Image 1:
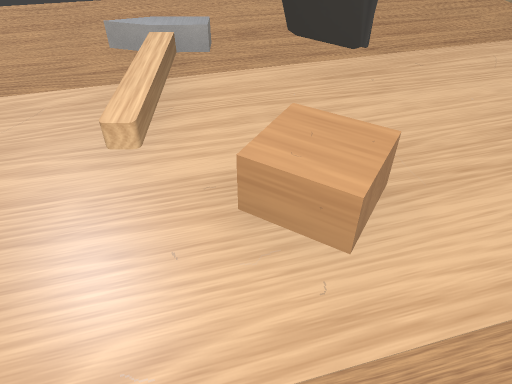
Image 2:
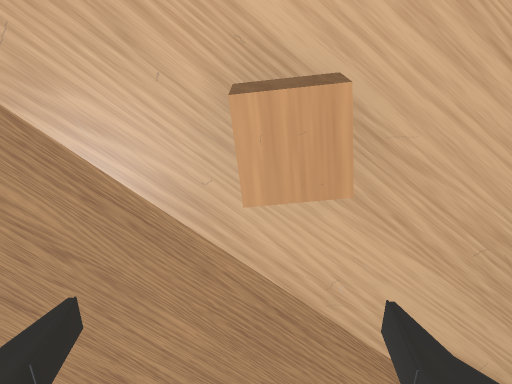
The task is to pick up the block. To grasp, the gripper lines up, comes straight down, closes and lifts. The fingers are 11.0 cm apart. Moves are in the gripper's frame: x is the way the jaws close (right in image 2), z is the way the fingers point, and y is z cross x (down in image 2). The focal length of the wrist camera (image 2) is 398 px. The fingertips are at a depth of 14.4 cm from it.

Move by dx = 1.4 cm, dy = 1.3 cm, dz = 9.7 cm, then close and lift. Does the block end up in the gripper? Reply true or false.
false

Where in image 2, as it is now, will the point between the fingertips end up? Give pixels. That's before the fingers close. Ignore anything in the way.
(265, 219)

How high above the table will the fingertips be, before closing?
1.5 cm

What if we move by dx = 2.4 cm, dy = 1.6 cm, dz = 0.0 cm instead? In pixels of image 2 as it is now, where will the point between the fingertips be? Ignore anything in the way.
(296, 348)

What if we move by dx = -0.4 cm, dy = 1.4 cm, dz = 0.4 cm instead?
(221, 335)

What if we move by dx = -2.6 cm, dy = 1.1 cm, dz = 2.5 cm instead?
(175, 294)

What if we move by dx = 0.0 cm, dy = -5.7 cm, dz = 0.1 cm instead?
(227, 165)
